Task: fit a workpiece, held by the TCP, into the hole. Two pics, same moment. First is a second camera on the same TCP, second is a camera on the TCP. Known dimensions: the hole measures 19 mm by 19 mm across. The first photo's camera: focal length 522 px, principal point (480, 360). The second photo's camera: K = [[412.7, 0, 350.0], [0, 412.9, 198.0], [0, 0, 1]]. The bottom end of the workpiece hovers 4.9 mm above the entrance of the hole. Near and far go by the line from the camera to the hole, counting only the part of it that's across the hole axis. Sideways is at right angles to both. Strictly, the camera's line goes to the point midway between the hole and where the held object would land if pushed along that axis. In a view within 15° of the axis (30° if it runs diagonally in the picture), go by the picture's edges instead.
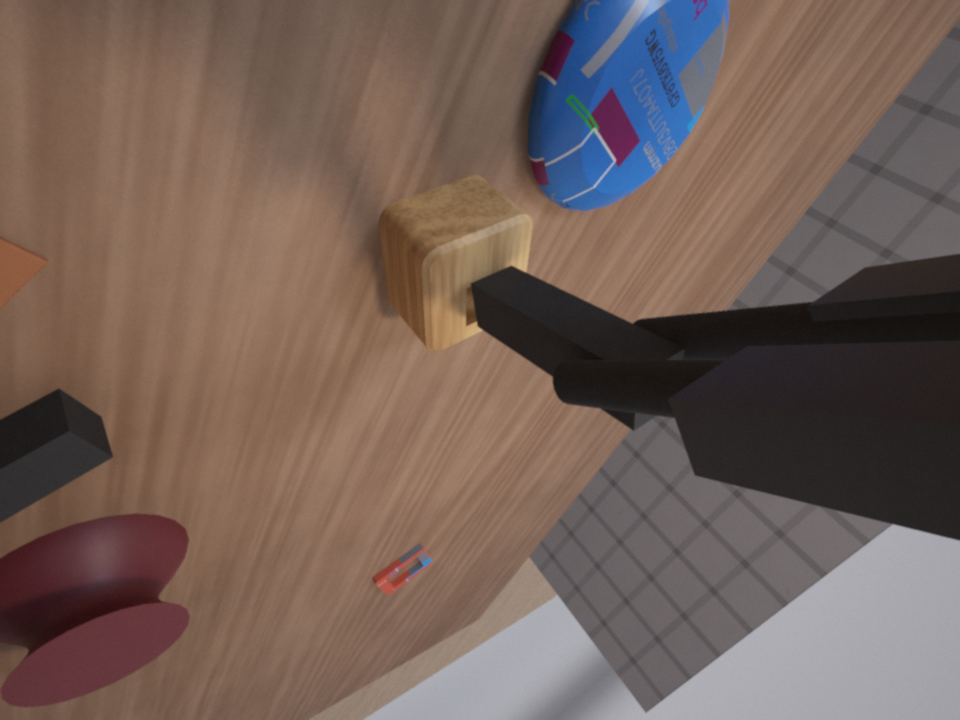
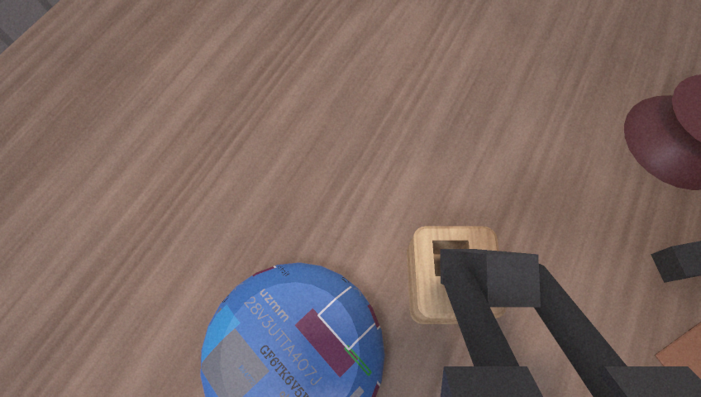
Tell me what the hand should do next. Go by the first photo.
Swing the workpiece's rear end 10° down in the image and 14° farther from the camera, pivoting on its leading end. Move the workpiece 2 mm down in the image and 5 mm farther from the camera. Then push it straight in.
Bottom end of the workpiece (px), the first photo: (494, 296)
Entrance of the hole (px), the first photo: (487, 298)
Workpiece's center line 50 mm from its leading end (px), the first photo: (597, 355)
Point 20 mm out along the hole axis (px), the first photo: (521, 332)
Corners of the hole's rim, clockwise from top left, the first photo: (466, 288), (510, 268), (506, 307), (465, 326)
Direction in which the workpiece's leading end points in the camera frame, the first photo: [-0.56, -0.42, 0.71]
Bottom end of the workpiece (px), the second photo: (457, 266)
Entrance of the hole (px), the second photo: (452, 258)
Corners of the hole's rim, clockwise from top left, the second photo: (432, 240), (468, 240), (472, 276), (435, 276)
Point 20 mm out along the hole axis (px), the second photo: (461, 247)
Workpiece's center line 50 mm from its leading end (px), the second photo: (491, 274)
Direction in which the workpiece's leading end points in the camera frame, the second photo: [0.00, 0.10, 1.00]
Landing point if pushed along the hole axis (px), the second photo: (455, 268)
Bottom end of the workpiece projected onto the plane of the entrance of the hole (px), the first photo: (486, 288)
